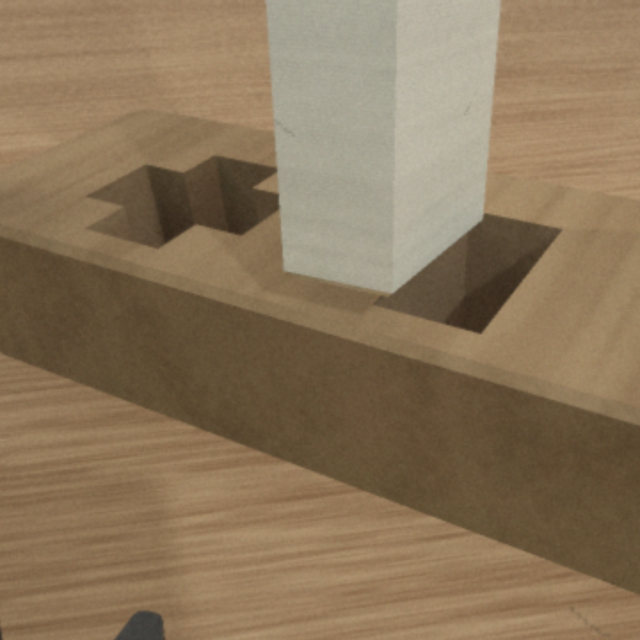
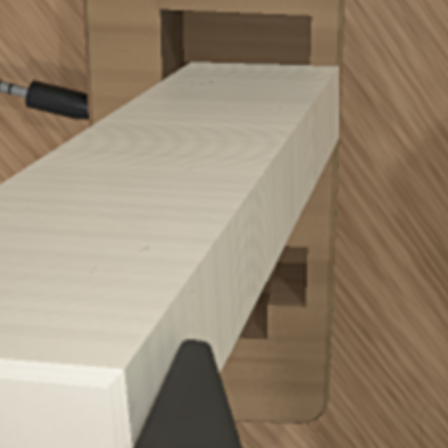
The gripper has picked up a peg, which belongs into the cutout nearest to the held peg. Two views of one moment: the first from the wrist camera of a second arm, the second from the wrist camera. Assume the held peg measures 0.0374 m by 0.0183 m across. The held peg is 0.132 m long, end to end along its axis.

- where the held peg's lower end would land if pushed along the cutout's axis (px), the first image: (392, 271)

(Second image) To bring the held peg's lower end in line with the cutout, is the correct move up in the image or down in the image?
up

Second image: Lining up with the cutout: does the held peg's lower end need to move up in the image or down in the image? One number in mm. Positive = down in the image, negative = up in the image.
-11.8

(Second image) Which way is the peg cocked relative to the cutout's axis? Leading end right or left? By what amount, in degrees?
7.8° right
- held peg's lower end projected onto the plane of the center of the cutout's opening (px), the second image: (268, 95)
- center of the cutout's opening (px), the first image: (474, 264)

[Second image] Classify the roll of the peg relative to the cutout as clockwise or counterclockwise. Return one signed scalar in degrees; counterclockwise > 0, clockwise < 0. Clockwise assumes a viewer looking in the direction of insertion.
2.4

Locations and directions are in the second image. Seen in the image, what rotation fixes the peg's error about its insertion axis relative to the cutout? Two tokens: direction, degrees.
clockwise 2.4

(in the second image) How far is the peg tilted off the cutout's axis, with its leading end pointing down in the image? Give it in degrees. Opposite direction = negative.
-1.4
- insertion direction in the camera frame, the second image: [0.01, -0.29, 0.96]
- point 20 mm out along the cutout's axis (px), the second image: (223, 64)
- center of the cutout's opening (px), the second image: (235, 49)
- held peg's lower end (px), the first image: (391, 249)
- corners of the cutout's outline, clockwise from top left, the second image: (159, 9), (311, 15), (309, 89), (161, 83)
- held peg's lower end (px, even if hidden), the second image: (266, 99)
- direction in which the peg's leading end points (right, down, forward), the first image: [-0.01, 0.83, 0.55]
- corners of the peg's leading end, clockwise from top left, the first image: (295, 276), (394, 213), (473, 226), (388, 296)
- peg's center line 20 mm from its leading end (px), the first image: (393, 123)
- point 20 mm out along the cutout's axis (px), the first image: (480, 148)
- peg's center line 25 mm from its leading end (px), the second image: (239, 127)

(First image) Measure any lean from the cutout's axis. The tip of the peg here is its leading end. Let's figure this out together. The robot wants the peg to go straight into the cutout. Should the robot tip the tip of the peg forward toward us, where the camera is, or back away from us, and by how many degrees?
Back away from us, 7.8 degrees.

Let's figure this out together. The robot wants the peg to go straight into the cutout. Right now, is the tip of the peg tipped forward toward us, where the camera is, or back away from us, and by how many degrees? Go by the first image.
Forward toward us, 7.8 degrees.
